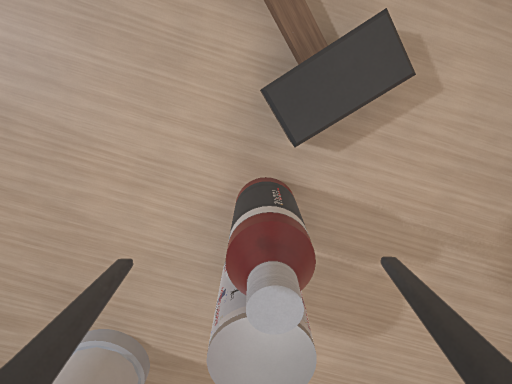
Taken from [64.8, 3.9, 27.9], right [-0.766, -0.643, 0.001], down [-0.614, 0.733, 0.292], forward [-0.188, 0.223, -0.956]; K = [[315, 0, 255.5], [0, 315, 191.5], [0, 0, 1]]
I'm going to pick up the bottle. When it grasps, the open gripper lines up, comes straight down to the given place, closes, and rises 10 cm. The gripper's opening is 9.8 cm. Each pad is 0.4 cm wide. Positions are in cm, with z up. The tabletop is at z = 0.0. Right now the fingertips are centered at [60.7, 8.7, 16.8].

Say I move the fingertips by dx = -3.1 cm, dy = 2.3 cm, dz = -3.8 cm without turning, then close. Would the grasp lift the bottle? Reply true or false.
true

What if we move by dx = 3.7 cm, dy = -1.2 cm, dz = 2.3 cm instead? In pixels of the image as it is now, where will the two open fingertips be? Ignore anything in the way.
[21, 201] and [352, 199]

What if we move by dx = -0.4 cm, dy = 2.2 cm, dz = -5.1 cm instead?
[150, 248] and [323, 247]

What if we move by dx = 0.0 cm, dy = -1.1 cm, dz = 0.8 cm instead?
[141, 253] and [411, 251]
